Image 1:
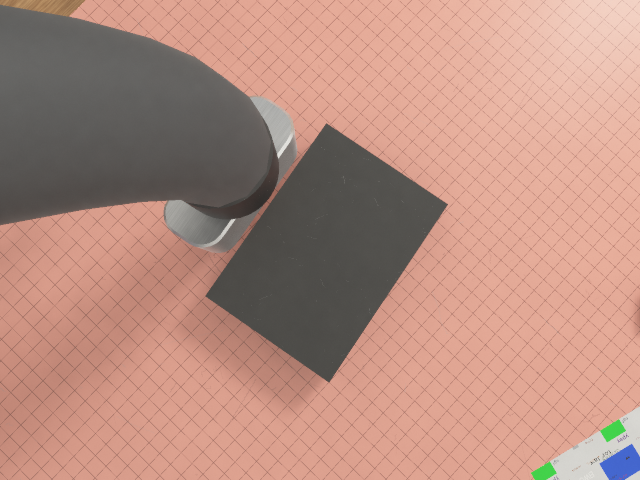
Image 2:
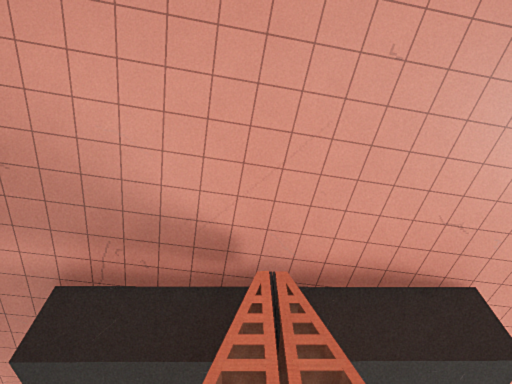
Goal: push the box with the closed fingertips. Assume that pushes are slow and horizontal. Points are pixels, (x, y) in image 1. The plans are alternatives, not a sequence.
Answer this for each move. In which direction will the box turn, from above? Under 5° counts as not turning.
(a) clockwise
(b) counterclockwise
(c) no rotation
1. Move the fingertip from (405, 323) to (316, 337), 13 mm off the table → a
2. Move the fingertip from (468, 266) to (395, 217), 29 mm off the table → b
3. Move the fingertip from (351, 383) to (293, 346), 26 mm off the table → a
